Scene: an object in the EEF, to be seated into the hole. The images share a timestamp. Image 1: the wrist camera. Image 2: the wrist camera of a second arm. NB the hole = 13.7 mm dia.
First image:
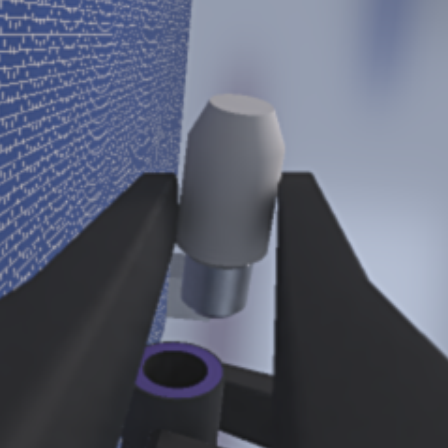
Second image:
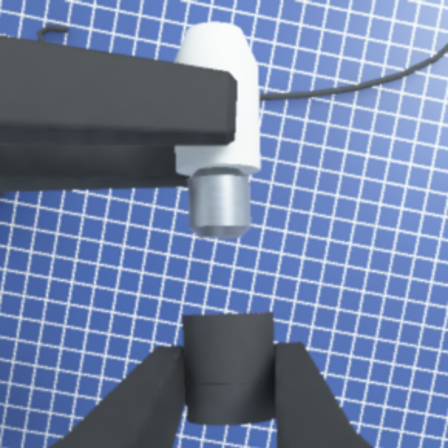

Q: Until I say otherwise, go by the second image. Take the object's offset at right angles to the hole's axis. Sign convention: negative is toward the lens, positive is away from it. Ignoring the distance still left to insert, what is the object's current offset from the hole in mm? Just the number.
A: -6.3
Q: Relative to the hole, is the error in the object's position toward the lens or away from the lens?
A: Toward the lens
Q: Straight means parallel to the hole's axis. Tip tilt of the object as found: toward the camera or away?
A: As found, the tip is tilted 2° away from the camera.
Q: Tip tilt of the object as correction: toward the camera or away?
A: As correction, the tip should be tilted 2° toward the camera.
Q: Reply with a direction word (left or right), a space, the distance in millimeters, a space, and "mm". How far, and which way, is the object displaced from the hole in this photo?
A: left 1.0 mm
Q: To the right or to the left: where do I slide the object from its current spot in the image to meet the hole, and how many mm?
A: To the right, 1.0 mm
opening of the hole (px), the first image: (175, 368)
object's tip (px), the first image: (212, 306)
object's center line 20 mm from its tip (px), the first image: (225, 215)
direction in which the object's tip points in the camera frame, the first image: [-0.15, 0.90, 0.41]
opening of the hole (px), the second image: (227, 313)
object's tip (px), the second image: (220, 237)
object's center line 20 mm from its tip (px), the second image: (217, 141)
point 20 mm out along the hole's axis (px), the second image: (224, 224)
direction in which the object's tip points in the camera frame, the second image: [0.02, 0.99, 0.12]
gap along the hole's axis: 16.5 mm
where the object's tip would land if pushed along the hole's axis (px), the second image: (223, 313)
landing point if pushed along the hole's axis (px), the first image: (205, 374)
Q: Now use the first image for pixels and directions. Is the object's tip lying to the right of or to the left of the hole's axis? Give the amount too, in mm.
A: 6.3 mm right
